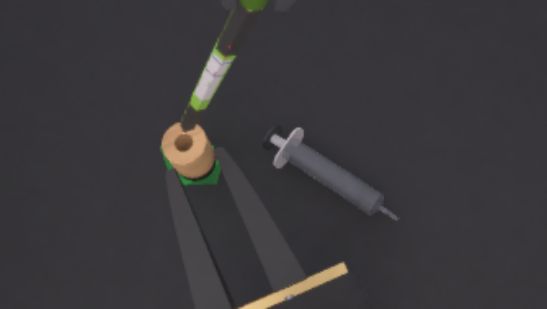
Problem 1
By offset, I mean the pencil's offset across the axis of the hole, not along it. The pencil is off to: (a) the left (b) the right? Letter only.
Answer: b

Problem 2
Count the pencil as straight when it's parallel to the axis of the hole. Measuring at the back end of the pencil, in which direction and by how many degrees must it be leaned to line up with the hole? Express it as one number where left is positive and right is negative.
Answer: +20.4°

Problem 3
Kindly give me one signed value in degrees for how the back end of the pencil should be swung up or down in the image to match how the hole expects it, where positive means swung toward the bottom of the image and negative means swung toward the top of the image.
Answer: -6.5°

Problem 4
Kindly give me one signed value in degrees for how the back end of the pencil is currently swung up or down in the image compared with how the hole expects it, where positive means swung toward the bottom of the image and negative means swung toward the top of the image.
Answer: +6.5°

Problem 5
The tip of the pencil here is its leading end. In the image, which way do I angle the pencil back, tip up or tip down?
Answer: Tip down

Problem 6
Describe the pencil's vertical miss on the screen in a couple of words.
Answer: Too far down
